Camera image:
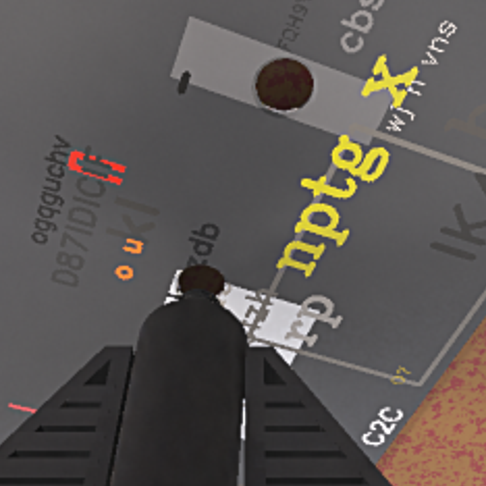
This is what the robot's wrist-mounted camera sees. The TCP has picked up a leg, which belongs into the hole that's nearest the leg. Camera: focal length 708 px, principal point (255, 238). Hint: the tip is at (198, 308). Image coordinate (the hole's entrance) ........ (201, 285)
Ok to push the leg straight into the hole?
No. Swing the leg's rear end 9° away from the camera, pivoting on its tip. Shift the leg 1.5 mm away from the camera. Then push it straight in.
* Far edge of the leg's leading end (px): (196, 327)
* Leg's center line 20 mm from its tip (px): (190, 367)
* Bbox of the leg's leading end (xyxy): [175, 288, 221, 327]
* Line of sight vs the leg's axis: 32°
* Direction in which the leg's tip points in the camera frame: [0.00, -0.44, 0.90]
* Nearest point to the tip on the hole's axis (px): (198, 313)
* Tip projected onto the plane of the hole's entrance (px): (201, 280)
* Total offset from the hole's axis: 1.5 mm
